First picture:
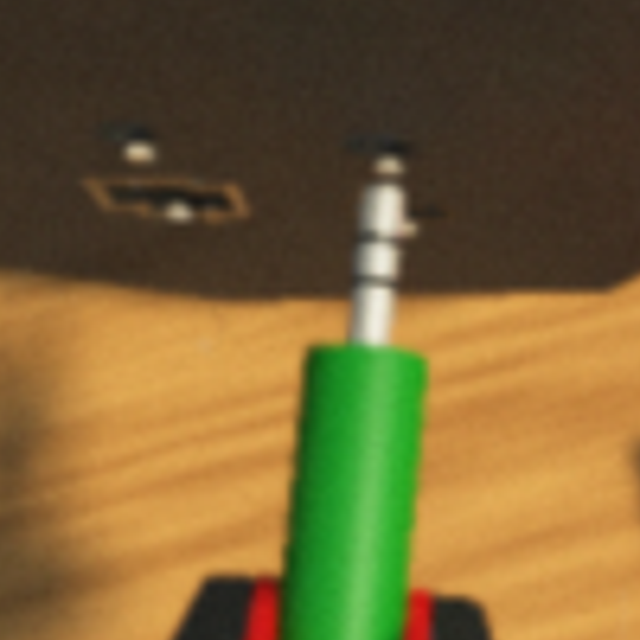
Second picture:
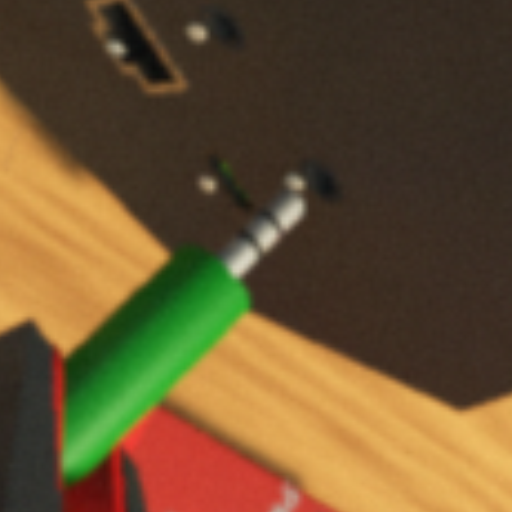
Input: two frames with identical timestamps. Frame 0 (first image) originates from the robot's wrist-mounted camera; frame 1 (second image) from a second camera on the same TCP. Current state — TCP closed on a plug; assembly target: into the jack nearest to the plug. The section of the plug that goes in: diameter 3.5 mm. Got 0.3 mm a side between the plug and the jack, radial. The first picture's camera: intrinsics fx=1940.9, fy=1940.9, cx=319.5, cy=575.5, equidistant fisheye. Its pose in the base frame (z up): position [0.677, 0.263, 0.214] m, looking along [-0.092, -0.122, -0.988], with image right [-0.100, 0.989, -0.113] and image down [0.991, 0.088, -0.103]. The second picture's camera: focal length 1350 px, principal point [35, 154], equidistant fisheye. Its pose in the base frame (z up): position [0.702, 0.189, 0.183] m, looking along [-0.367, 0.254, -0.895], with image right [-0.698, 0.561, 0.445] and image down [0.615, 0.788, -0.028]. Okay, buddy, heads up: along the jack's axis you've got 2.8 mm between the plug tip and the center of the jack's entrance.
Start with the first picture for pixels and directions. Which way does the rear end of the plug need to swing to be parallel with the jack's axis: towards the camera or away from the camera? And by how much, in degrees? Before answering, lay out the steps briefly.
If it were straight, the plug would be seen about 73° from end-on
It's seen about 73° from end-on
Its rear end leans 73 - 73 = 0°
So: 0°
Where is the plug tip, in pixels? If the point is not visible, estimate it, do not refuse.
[383, 188]
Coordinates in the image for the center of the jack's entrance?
[382, 147]
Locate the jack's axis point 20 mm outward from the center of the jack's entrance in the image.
[358, 389]
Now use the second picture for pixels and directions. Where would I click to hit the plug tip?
[294, 198]
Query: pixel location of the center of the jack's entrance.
[321, 181]
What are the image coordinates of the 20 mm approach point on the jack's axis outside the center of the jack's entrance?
[204, 299]
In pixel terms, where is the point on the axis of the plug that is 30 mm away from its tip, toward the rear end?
[111, 380]
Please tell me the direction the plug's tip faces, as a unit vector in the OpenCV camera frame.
[0.70, -0.61, 0.37]
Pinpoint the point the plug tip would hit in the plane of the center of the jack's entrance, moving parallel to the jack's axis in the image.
[309, 182]
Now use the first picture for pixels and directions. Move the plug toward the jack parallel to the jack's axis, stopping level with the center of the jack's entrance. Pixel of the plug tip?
[386, 156]
